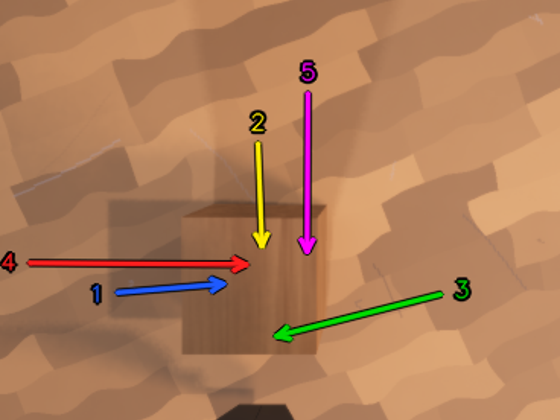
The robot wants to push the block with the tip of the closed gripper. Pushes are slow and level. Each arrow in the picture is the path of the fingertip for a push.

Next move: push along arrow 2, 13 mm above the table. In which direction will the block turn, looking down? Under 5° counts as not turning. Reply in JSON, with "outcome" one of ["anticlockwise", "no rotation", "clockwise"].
{"outcome": "no rotation"}
